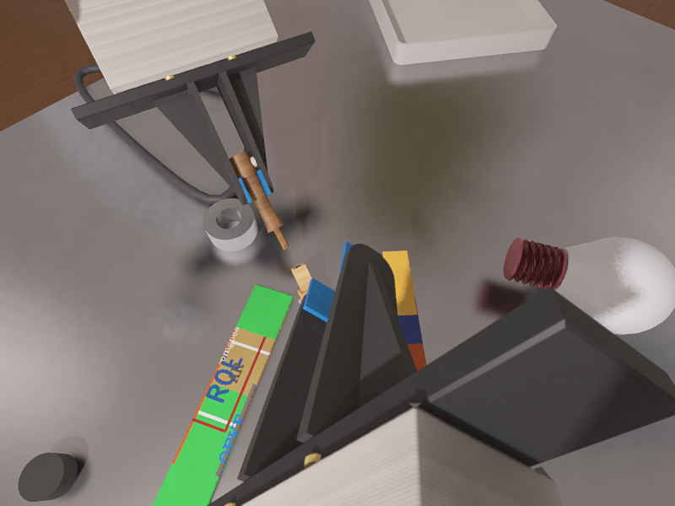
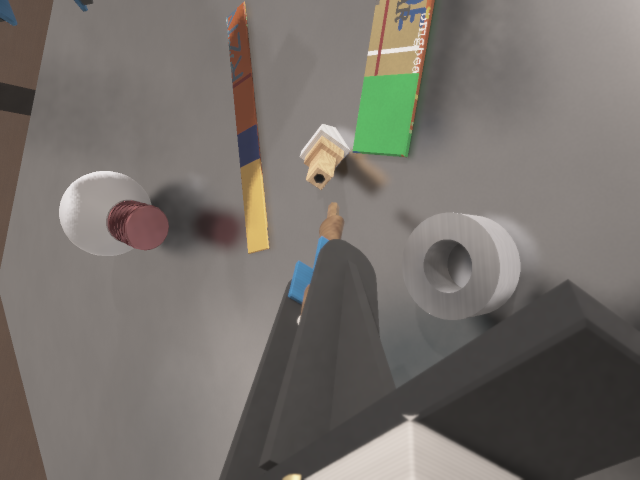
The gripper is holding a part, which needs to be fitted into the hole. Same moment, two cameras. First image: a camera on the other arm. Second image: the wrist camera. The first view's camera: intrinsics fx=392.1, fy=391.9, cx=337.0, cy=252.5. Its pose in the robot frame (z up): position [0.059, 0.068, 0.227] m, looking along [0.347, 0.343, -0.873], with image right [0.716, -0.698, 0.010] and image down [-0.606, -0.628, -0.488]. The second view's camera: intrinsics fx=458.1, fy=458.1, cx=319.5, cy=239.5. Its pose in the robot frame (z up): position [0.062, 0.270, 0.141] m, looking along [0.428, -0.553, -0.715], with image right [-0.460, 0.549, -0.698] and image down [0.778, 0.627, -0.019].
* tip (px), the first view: [286, 248]
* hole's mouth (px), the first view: [297, 266]
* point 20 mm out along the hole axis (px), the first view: [283, 236]
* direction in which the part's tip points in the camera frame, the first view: [0.43, 0.87, 0.24]
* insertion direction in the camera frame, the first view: [0.39, 0.89, 0.23]
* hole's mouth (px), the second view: [319, 178]
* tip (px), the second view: [333, 206]
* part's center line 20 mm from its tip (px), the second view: [330, 238]
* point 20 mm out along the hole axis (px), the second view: [313, 207]
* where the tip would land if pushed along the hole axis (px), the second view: [336, 189]
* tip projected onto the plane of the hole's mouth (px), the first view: [294, 265]

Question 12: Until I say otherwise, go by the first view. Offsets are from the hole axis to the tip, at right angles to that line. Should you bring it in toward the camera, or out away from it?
In toward the camera

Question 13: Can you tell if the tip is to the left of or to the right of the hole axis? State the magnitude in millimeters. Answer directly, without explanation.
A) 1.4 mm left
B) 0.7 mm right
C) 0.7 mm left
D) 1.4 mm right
A

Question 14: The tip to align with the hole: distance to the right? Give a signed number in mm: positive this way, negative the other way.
+1.4

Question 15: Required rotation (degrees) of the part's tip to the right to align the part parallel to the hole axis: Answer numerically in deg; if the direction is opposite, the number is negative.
-2

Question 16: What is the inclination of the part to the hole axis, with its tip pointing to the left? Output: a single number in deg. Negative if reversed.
-2

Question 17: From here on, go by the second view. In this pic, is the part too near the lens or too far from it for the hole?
Too far
